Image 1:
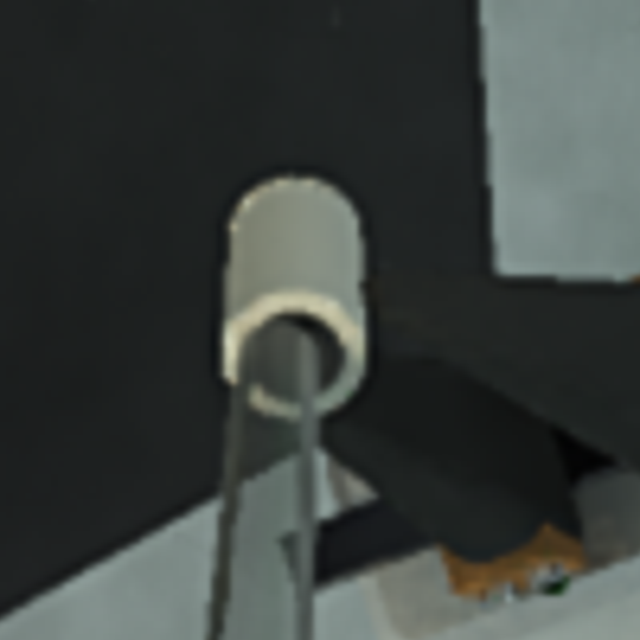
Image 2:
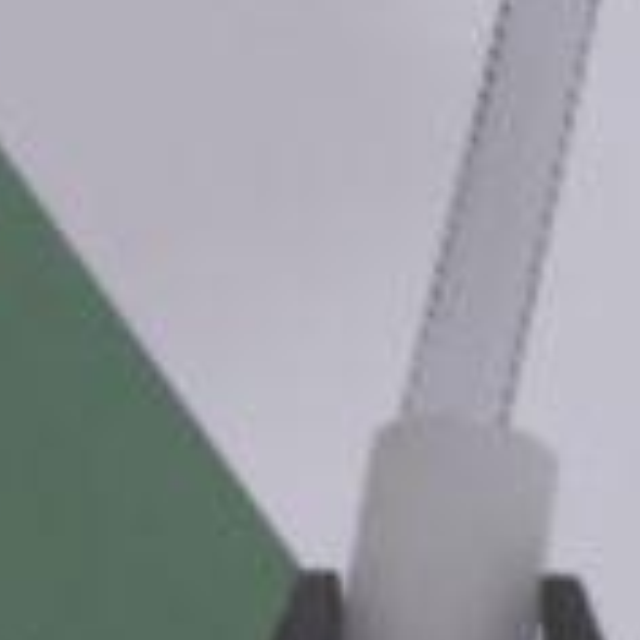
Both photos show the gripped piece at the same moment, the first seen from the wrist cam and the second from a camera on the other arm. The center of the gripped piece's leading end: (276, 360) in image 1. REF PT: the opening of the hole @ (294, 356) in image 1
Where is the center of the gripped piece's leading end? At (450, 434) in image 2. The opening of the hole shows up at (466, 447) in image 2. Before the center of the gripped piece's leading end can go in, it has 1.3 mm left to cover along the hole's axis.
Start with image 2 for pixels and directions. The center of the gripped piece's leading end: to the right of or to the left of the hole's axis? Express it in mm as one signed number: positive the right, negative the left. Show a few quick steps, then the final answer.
Tip at (450, 434), hole at (466, 447)
Gap along the axis ≈ 1.3 mm
Pushed straight in, it lands at (447, 449)
Its miss has a component of 18.4 px to the left
Scale that way ≈ 11.82 px/mm
Offset = 18.4 / 11.82 = 1.6 mm
Answer: -1.6

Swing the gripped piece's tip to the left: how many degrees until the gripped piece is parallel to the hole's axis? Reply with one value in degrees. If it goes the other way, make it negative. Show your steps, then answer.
Tip at (450, 434)
30 mm back along its center line: (517, 145)
If it were straight, that would be at (501, 122)
The difference has a component of 19.8 px to the right
At about 10.88 px/mm, that's 19.8 / 10.88 = 1.8 mm
Its rear end leans asin(1.8 / 30) = 3° that way, so its tip points to the left
Answer: -3

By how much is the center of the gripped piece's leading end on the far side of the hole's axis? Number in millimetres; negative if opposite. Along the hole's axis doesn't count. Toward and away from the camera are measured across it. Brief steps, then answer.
Image 2: tip at (450, 434), hole at (466, 447)
Image 1: tip at (276, 360), hole at (294, 356)
Let g be the gap along the axis, d the offset away from image 2's camera, and s the offset to the right in image 2
s ≈ -1.6 mm
In image 2 it looks 0.9 mm out along the axis: 0.94 g - 0.33 d = 0.9
In image 1 it looks 0.4 mm out along the axis: 0.44 g - 0.76 d - 0.47 s = 0.4
Solving: g = 1.4 mm, d = 1.3 mm
Answer: 1.3

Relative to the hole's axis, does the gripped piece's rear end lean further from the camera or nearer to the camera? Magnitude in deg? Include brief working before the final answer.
Tip at (450, 434)
30 mm back along its center line: (517, 145)
If it were straight, that would be at (501, 122)
The difference has a component of 17.9 px further from the camera
At about 4.96 px/mm, that's 17.9 / 4.96 = 3.6 mm
Its rear end leans asin(3.6 / 30) = 7° that way, so its tip points nearer to the camera
Answer: further, 7°
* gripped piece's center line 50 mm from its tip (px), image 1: (266, 527)
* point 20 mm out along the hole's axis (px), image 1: (293, 440)
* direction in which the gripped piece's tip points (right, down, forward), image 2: [-0.19, 0.79, -0.59]
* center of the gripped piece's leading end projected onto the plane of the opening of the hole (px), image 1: (276, 354)

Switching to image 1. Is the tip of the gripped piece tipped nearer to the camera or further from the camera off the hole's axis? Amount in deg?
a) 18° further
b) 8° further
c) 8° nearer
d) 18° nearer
b
